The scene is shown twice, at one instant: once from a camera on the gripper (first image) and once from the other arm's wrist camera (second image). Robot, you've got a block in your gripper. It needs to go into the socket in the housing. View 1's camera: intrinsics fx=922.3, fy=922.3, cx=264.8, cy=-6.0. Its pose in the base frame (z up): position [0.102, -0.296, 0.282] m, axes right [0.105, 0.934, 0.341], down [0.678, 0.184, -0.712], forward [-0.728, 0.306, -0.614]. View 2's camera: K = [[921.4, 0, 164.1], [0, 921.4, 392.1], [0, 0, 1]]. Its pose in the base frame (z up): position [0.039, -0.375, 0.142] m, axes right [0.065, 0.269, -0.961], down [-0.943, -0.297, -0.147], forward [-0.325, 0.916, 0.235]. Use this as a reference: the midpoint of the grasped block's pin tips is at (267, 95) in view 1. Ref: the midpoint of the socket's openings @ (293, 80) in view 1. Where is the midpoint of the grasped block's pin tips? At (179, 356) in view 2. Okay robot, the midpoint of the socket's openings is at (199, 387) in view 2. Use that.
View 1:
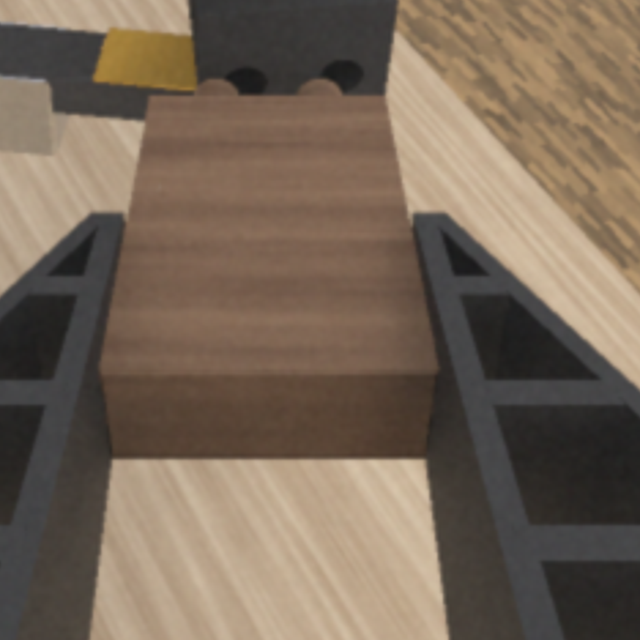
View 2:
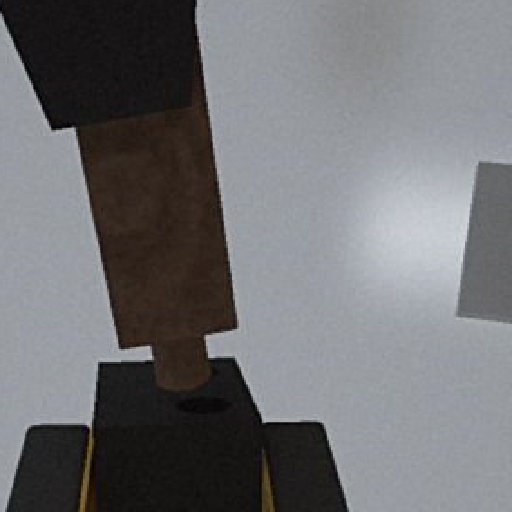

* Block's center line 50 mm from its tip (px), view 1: (268, 333)
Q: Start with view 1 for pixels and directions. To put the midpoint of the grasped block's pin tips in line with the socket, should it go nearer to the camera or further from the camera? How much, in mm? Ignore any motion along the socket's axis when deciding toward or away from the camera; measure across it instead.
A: Further, 4 mm
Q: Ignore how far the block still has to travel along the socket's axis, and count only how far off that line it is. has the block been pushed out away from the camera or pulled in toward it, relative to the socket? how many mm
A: pulled in toward the camera, 4 mm
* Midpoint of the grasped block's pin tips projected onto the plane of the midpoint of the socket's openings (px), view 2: (180, 399)
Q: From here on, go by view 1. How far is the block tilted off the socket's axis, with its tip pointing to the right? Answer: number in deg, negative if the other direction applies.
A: 6
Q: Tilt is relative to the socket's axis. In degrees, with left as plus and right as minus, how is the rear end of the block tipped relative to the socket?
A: +6°
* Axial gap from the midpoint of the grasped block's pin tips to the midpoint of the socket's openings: 7 mm
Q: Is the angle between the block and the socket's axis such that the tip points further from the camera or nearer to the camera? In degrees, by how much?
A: Further, 9°
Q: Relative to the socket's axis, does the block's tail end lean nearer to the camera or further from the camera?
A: Nearer
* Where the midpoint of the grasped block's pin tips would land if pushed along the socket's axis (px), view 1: (262, 69)
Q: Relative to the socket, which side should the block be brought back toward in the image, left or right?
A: Right
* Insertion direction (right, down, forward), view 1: [-0.14, -0.61, 0.78]
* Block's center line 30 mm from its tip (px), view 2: (145, 159)
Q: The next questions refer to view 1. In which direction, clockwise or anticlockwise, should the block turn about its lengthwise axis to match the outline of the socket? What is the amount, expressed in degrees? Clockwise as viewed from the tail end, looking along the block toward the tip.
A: Clockwise, 1°
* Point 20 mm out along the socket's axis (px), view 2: (197, 263)
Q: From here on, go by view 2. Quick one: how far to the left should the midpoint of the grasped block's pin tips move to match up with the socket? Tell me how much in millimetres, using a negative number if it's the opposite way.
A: -3
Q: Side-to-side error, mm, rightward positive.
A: -3 mm
